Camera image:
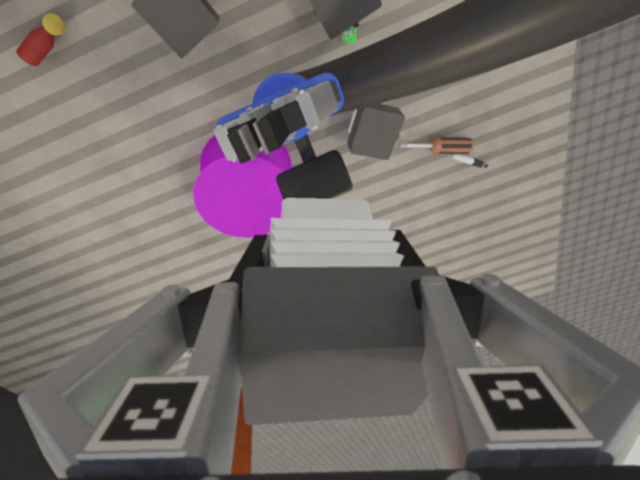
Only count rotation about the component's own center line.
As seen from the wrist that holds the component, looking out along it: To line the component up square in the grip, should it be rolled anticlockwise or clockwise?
anticlockwise
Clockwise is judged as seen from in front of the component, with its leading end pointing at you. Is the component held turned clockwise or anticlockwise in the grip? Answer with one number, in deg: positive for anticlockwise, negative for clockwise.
9
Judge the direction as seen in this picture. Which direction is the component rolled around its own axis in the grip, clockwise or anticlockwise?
clockwise
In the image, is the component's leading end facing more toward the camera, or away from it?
away
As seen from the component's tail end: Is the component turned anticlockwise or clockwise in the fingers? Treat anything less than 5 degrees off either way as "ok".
clockwise
